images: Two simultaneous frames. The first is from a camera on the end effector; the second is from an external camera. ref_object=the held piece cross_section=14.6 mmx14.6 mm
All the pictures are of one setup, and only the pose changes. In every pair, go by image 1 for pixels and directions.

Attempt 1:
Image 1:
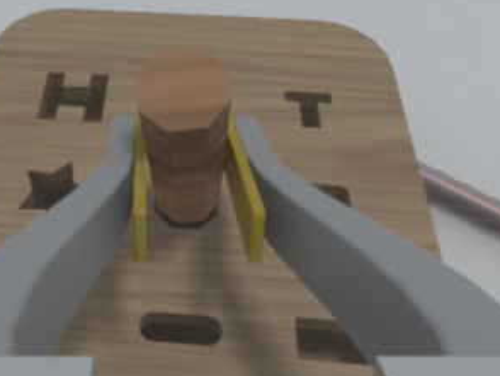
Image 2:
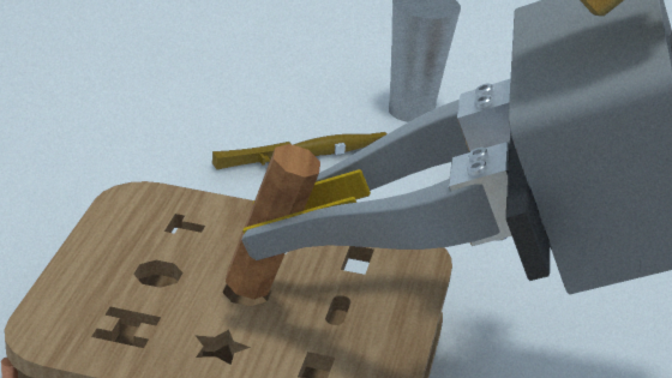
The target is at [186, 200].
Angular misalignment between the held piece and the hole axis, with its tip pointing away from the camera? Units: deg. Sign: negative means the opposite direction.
+15.1
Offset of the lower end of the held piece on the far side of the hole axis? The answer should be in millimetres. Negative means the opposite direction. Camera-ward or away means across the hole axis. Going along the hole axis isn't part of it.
+0.1
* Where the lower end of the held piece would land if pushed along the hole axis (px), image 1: [186, 199]

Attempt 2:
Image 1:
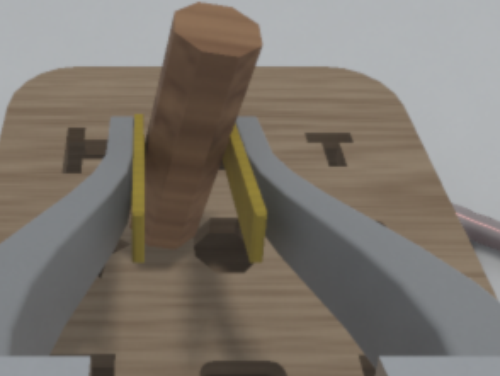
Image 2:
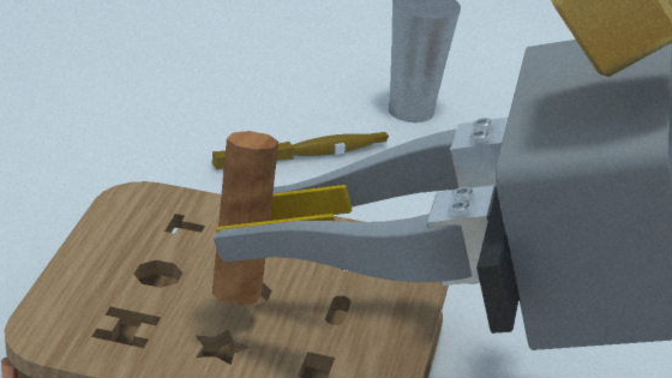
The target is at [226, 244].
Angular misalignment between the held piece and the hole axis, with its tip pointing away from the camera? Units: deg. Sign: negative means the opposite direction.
-1.3
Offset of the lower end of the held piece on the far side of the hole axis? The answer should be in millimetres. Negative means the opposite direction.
-2.4
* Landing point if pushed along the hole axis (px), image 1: [161, 245]

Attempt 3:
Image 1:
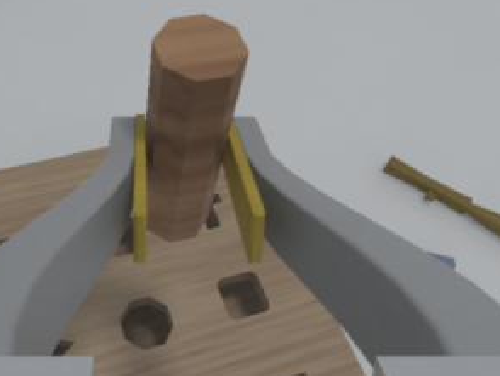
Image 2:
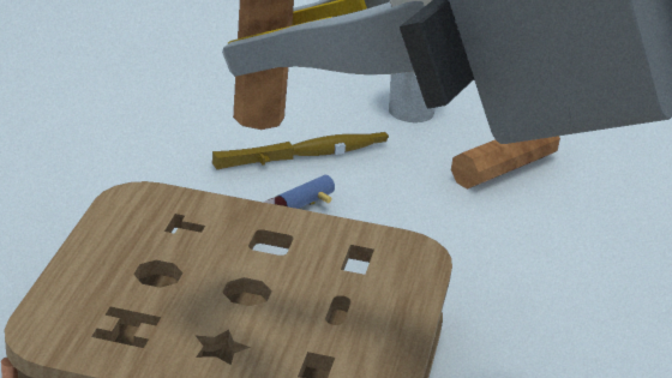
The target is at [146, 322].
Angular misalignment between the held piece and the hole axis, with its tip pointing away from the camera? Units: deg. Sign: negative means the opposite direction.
0.0
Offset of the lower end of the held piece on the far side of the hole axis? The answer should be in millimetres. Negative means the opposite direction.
+2.3
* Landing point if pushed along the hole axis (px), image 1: [156, 316]

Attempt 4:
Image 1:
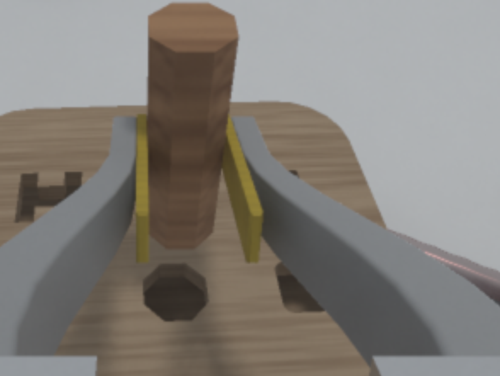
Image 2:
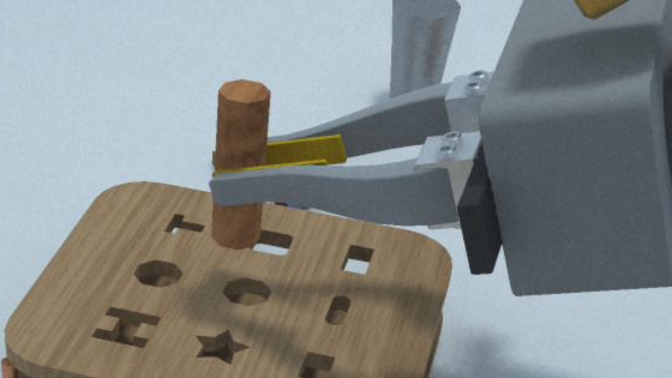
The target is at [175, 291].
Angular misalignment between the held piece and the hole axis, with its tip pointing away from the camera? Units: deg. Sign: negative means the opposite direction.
-0.1
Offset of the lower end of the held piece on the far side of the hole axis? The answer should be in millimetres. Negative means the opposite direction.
+5.1
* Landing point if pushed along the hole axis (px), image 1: [175, 272]
